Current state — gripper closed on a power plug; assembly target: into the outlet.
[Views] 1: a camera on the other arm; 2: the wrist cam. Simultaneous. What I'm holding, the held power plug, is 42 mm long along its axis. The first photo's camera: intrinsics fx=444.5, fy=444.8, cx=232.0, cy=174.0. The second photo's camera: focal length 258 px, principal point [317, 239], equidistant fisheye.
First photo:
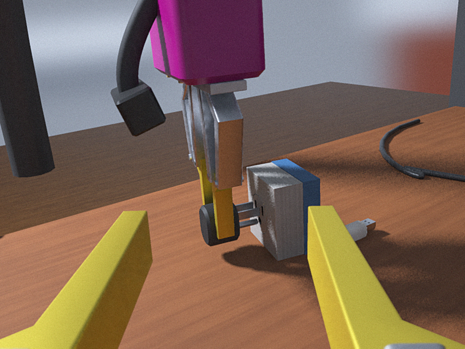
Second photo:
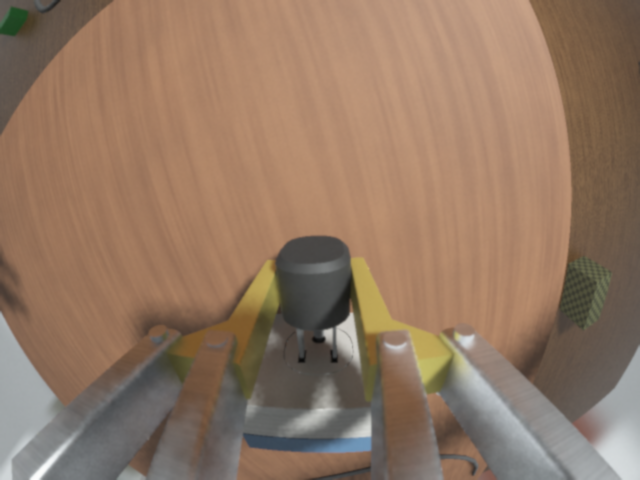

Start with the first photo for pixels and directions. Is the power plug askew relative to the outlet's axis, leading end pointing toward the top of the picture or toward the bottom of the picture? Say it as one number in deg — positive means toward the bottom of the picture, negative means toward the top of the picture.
-0.2
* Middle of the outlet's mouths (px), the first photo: [259, 213]
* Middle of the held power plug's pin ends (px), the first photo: [256, 214]
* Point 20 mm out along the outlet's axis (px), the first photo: [234, 219]
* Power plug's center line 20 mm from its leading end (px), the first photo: [232, 219]
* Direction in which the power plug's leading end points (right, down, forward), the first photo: [0.94, -0.19, 0.30]
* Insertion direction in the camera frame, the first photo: [0.94, -0.18, 0.30]
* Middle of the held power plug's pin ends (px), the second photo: [318, 344]
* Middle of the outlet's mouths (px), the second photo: [318, 347]
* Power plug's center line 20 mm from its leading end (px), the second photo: [316, 304]
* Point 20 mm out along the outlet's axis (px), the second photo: [316, 309]
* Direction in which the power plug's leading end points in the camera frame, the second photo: [0.05, 0.95, 0.32]
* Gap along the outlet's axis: 2.1 mm
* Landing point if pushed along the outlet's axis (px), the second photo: [319, 347]
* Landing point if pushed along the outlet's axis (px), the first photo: [259, 213]
